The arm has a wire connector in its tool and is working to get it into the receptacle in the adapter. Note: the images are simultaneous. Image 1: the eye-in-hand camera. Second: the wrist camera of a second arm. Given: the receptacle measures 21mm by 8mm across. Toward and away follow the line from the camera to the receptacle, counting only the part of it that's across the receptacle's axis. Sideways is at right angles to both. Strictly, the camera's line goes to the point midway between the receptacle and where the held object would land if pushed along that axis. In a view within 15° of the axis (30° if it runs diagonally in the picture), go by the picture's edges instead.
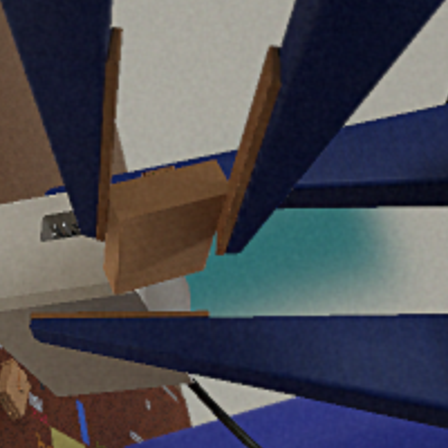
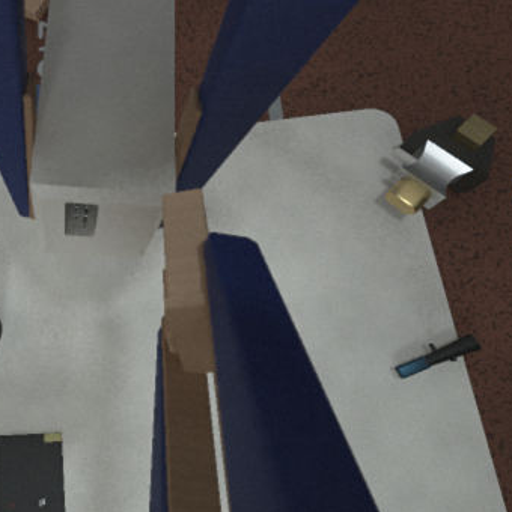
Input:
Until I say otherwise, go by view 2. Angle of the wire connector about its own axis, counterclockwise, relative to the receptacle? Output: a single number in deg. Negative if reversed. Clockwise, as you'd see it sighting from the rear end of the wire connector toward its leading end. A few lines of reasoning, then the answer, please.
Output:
Across its leading end, its midline runs from (170, 230) to (207, 224)
Matched to the receptacle, that would run from (170, 225) to (207, 229)
So it's rolled about 21° counterclockwise
So: 21
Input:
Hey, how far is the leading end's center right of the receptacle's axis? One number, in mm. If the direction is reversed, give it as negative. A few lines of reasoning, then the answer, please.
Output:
Leading end at (188, 227), receptacle at (80, 221)
Gap along the axis ≈ 8.5 mm
Pushed straight in, it lands at (188, 189)
Its miss has a component of 105.7 px right
Scale that way ≈ 4.39 px/mm
Offset = 105.7 / 4.39 = 24.1 mm
So: 24.1
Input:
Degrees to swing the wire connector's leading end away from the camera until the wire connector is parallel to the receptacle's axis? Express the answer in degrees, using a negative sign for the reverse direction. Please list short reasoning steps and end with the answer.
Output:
If it were straight, the wire connector would be seen about 68° from end-on
It's seen about 47° from end-on
Its rear end leans 68 - 47 = 21° towards the camera, so its leading end points away from the camera
So: -21
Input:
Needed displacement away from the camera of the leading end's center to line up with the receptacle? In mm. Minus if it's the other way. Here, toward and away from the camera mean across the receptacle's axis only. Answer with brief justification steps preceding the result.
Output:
View 2: leading end at (188, 227), receptacle at (80, 221)
View 1: leading end at (153, 268), receptacle at (80, 222)
Let g be the gap along the axis, d the offset away from view 2's camera, and s the offset to the right in view 2
s ≈ 24.1 mm
In view 2 it looks -0.2 mm out along the axis: 0.92 g + 0.38 d - 0.04 s = -0.2
In view 1 it looks 7.7 mm across the axis (right is positive): -0.93 d - 0.38 s = 7.7
Solving: g = 8.3 mm, d = -18.1 mm
So: 18.1
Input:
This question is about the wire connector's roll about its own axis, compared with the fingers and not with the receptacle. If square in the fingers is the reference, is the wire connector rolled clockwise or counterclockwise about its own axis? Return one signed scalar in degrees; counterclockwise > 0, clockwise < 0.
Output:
26
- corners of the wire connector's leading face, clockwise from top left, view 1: (102, 266), (191, 242), (205, 270), (114, 296)
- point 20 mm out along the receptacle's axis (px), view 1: (48, 172)
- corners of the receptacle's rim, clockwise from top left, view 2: (64, 202), (99, 204), (93, 237), (64, 235)
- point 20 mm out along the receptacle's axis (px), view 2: (75, 299)
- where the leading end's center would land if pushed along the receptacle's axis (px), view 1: (164, 287)
